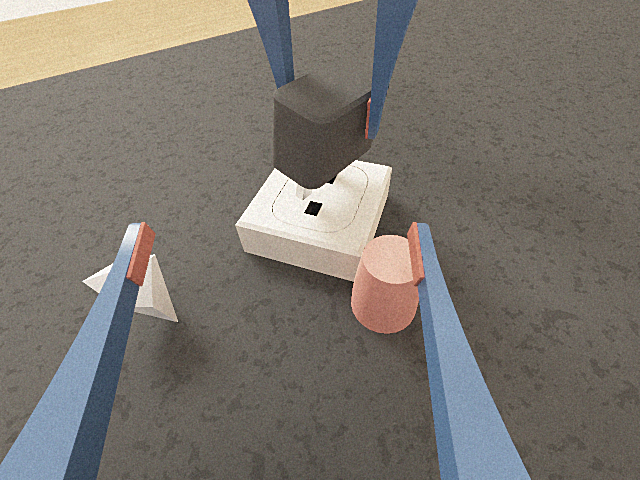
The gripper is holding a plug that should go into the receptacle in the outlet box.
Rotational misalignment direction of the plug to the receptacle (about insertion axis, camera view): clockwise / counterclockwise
clockwise
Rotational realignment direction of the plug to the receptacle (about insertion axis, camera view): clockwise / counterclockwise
counterclockwise
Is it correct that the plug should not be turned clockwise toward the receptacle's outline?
Yes
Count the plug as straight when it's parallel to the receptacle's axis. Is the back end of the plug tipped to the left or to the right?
right
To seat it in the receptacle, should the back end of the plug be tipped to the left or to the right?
left
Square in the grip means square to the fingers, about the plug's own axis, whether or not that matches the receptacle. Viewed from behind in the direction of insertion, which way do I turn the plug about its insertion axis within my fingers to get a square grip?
Anticlockwise
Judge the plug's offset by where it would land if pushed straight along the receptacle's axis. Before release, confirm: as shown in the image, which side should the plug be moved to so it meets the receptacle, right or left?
Right
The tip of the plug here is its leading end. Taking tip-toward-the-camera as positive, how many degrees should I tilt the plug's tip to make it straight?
3 degrees
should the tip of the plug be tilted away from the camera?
no
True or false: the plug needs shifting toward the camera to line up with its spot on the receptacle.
True
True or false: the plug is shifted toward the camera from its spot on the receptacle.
False
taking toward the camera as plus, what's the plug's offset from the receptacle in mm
-2.8 mm
